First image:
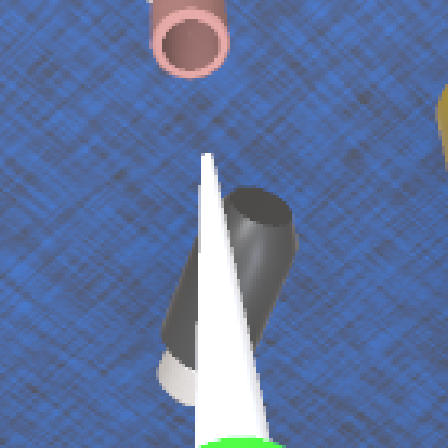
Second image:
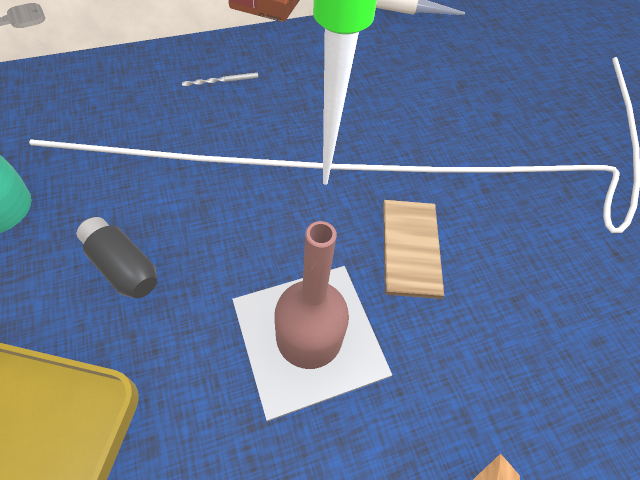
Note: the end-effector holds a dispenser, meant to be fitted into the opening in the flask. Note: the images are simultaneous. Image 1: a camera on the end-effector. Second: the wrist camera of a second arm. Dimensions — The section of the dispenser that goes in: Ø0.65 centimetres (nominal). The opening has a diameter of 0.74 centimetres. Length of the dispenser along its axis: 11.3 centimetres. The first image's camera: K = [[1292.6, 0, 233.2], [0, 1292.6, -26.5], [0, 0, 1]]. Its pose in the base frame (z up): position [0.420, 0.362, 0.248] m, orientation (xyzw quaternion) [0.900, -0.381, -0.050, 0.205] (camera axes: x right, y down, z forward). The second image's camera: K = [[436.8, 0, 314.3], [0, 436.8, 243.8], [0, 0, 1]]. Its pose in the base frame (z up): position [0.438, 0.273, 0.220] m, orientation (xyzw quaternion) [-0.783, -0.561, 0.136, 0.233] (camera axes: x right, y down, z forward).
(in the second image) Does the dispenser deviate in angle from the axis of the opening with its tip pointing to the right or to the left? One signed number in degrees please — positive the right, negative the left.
0
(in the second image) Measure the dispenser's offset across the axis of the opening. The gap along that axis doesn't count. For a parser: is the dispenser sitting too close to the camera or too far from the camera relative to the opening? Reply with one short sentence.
It is too close to the camera.
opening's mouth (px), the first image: (191, 45)
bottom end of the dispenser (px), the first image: (207, 157)
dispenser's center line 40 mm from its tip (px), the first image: (230, 422)
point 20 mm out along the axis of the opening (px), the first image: (197, 126)
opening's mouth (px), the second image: (321, 233)
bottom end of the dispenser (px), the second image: (325, 182)
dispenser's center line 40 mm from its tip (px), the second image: (339, 50)
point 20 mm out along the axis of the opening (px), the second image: (325, 195)
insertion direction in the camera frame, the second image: [-0.05, 0.52, 0.85]
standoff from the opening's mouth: 26.4 mm
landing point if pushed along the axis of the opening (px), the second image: (319, 234)
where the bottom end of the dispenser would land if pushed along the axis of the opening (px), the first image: (197, 46)
